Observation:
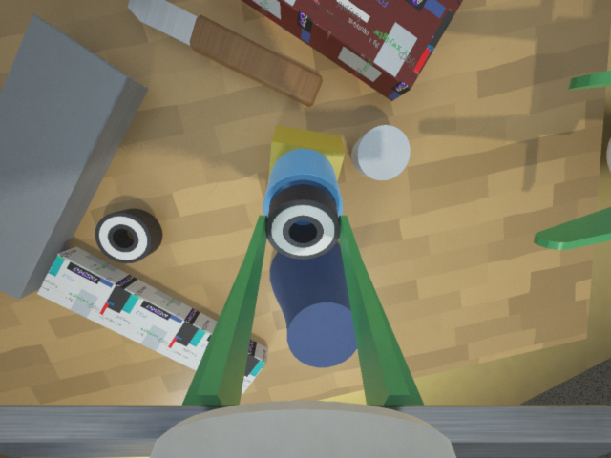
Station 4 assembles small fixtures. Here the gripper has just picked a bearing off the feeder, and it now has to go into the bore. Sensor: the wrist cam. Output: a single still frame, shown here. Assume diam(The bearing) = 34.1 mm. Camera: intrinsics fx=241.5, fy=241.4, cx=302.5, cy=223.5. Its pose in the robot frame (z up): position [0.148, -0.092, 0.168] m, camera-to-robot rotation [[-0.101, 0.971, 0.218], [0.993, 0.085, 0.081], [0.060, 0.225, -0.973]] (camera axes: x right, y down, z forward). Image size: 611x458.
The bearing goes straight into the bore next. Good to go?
Yes. It's lined up and straight, so push it straight in.
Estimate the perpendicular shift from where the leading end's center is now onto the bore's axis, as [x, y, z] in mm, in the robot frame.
[0.0, 0.0, 0.0]
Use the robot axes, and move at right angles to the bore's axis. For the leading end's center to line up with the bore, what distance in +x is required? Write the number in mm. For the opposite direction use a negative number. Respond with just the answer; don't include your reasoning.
0.0
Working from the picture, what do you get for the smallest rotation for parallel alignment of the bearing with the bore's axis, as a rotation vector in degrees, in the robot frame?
[0, 0, 0]
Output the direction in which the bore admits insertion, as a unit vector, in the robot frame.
[-0.39, 0.02, -0.92]
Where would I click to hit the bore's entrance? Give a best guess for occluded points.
(303, 210)
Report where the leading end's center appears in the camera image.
(303, 215)
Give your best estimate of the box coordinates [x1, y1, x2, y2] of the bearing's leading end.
[269, 184, 336, 241]
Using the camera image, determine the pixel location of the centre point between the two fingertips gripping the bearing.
(303, 220)
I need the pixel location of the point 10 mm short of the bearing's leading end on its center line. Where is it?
(303, 226)
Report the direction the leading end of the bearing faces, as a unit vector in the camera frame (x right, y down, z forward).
[0.00, -0.58, 0.81]
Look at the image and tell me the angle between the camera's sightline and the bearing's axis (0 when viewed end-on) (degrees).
34
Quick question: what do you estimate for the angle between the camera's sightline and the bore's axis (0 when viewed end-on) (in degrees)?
33
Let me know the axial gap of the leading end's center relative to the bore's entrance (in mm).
4.0
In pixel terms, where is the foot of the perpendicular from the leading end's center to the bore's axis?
(303, 215)
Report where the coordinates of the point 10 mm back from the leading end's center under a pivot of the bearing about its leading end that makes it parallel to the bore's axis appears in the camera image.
(303, 226)
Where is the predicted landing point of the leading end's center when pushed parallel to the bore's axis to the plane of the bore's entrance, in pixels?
(303, 210)
